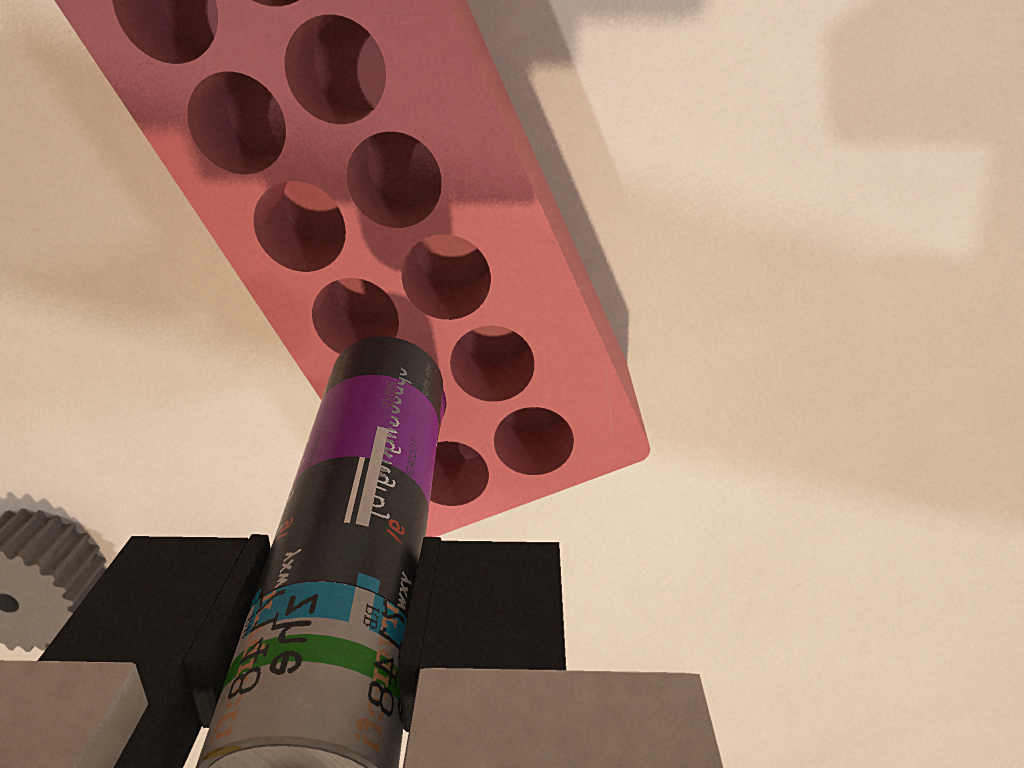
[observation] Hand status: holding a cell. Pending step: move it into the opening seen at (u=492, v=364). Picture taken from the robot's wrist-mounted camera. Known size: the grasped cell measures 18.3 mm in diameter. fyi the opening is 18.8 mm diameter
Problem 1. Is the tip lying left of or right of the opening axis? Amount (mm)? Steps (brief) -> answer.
Tip at [387, 382], opening at [492, 364]
Gap along the axis ≈ 38.9 mm
Pushed straight in, it lands at [419, 298]
Its miss has a component of 85.3 px left
Scale that way ≈ 4.62 px/mm
Offset = 85.3 / 4.62 = 18.5 mm
Final answer: 18.5 mm left
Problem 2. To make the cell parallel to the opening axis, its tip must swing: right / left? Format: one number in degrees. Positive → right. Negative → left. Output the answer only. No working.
4
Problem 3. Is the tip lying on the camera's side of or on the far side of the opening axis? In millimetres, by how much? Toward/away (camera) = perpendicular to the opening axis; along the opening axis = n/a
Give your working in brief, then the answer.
Tip at [387, 382], opening at [492, 364]
Gap along the axis ≈ 38.9 mm
Pushed straight in, it lands at [419, 298]
Its miss has a component of 48.2 px towards the camera
Scale that way ≈ 4.21 px/mm
Offset = 48.2 / 4.21 = 11.4 mm
Final answer: 11.4 mm to the camera's side
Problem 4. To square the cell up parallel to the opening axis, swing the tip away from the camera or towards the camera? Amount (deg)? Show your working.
If it were straight, the cell would be seen about 29° from end-on
It's seen about 36° from end-on
Its back end leans 36 - 29 = 7° away from the camera, so its tip points towards the camera
Final answer: 7° away
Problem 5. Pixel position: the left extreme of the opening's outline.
[450, 355]
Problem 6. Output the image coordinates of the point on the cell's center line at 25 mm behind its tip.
[364, 488]
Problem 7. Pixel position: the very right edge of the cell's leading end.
[442, 392]
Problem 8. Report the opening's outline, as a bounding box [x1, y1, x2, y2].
[450, 325, 534, 401]
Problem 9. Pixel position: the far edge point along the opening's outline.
[483, 400]
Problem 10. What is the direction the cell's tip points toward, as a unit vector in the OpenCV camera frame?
[-0.01, -0.58, 0.82]
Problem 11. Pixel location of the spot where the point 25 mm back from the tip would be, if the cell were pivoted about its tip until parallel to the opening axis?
[355, 467]
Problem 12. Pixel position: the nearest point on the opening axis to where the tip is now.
[482, 462]
